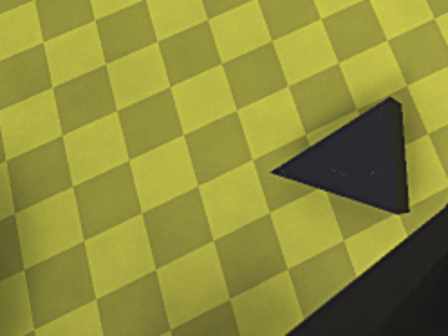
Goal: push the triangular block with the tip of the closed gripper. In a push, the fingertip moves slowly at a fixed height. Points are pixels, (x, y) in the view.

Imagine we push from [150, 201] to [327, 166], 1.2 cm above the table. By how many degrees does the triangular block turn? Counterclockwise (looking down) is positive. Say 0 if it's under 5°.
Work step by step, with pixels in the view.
In the view, it goes mostly right.
The center of mass is at [360, 161]. Projected to the push's height, it's at [356, 160].
The push's line passes through the center of mass.
Pushing right, through the center of mass, slides it with almost no turn.
Answer: 0
